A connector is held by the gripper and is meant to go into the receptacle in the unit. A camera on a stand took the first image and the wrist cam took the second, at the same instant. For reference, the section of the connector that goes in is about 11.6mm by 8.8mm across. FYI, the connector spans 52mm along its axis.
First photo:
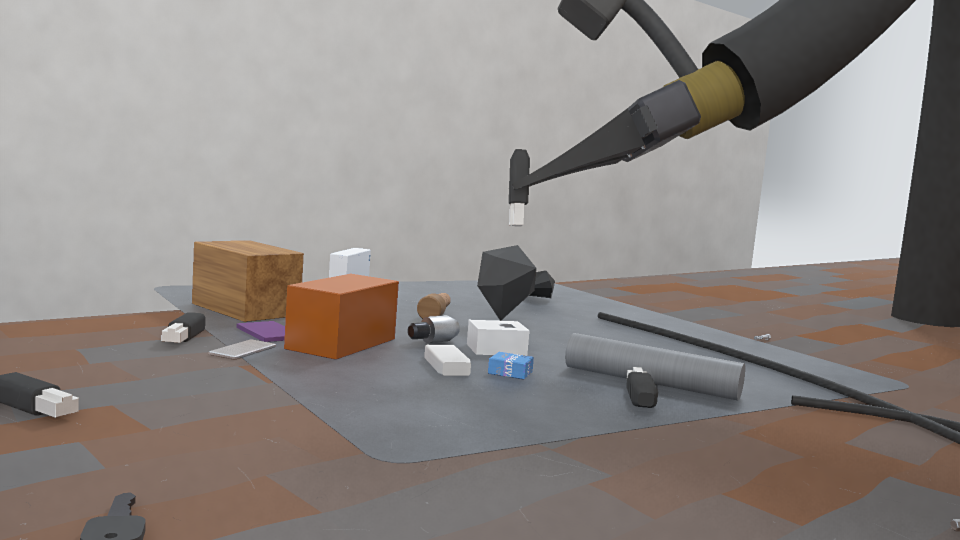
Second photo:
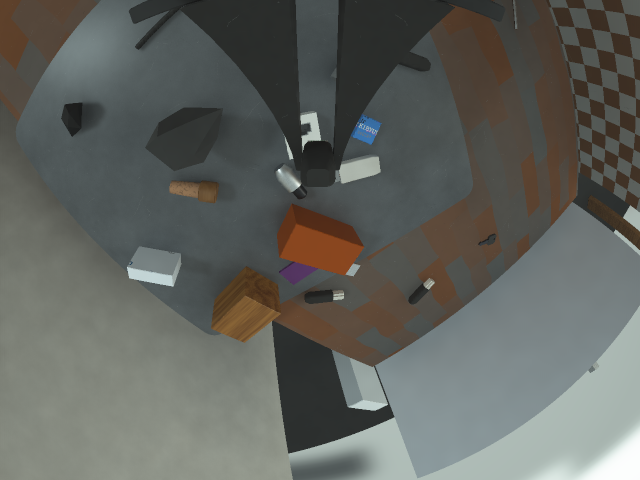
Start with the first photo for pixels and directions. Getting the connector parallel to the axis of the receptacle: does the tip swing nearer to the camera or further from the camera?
Further
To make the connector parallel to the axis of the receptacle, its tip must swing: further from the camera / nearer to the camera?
Further
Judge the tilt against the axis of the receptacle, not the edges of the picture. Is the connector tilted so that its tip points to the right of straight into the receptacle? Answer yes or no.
yes
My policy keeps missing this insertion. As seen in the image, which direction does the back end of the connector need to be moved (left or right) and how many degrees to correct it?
Right, 3 degrees
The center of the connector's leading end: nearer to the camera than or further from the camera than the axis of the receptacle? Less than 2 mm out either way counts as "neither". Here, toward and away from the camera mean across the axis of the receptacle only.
neither
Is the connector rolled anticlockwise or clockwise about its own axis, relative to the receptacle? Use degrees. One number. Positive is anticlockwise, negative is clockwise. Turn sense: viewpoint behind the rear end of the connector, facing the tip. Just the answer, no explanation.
-9
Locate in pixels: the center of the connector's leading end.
(517, 225)
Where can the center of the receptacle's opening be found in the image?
(508, 325)
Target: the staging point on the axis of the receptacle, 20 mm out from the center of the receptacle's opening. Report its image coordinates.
(510, 297)
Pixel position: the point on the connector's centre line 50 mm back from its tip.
(520, 153)
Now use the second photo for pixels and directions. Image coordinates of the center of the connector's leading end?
(317, 145)
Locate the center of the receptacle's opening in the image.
(303, 128)
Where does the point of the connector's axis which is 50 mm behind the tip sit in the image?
(317, 176)
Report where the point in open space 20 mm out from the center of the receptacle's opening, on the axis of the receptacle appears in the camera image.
(306, 132)
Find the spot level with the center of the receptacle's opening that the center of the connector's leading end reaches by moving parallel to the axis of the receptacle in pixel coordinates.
(302, 128)
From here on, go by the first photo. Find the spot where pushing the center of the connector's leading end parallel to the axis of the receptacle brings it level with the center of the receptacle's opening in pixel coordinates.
(508, 325)
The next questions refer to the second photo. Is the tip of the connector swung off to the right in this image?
Yes.
